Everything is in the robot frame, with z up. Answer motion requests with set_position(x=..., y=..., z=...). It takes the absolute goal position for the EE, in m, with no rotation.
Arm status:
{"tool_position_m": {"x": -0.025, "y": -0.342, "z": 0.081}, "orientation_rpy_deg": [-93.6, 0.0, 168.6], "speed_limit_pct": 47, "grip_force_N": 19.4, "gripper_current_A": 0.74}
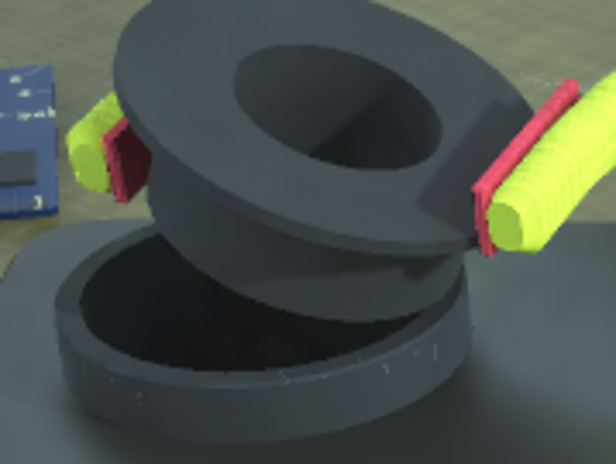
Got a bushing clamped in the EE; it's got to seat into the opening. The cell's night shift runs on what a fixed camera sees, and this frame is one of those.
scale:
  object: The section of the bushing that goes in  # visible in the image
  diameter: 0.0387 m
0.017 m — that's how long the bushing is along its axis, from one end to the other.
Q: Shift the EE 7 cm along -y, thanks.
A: set_position(x=-0.025, y=-0.412, z=0.081)
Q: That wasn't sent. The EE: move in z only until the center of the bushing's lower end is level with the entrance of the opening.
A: set_position(x=-0.025, y=-0.342, z=0.074)
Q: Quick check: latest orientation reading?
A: [-93.6, 0.0, 168.6]
